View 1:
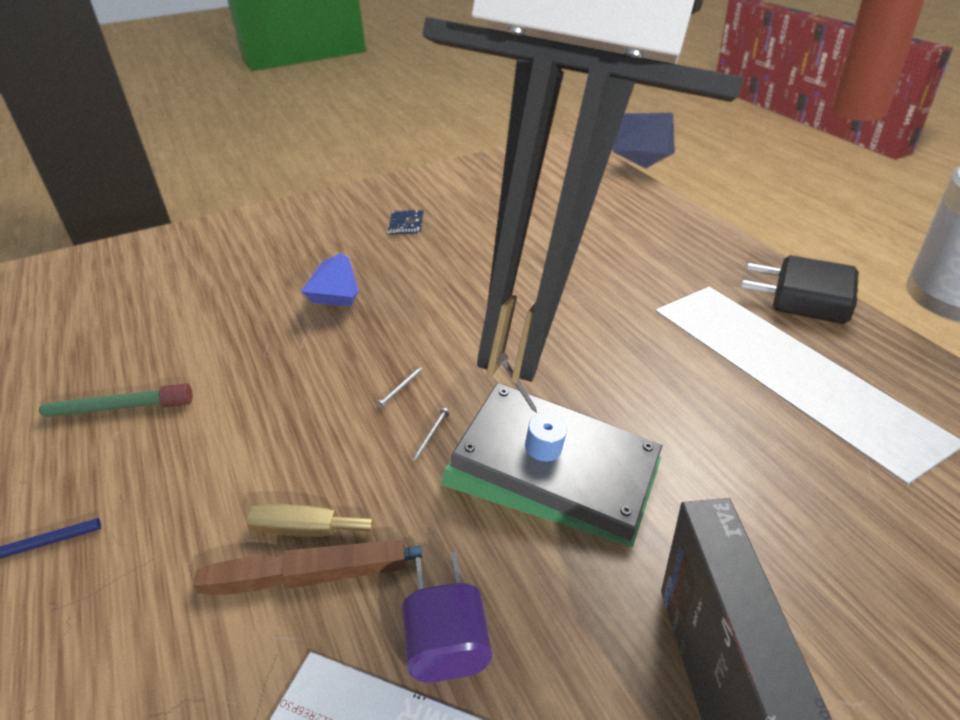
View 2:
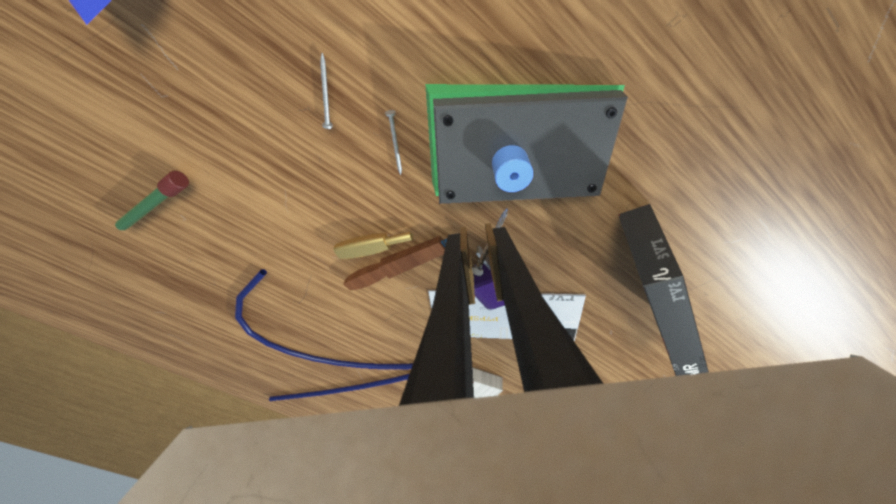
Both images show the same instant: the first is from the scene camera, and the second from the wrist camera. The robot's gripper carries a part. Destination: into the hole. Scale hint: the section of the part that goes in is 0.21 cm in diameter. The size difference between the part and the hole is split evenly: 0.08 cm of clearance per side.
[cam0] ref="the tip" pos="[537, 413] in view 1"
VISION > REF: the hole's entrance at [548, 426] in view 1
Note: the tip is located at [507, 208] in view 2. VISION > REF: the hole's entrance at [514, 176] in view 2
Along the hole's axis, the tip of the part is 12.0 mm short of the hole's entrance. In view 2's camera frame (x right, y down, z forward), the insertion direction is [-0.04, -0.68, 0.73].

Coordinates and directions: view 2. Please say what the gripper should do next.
Tilt the part's tail end 31 deg right and 5 deg toward the camera, pivoting on its tip. Move the part 5.8 mm right and 5.3 mm toward the camera. Then push it straight in.
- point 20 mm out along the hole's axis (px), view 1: [556, 391]
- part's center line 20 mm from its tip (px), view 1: [515, 379]
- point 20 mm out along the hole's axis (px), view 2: [522, 205]
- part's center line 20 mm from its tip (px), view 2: [488, 246]
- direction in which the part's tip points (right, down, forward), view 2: [0.43, -0.77, 0.48]
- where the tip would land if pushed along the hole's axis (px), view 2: [503, 191]
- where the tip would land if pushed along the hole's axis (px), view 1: [532, 434]
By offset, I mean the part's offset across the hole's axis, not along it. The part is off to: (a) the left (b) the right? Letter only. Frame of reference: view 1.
a
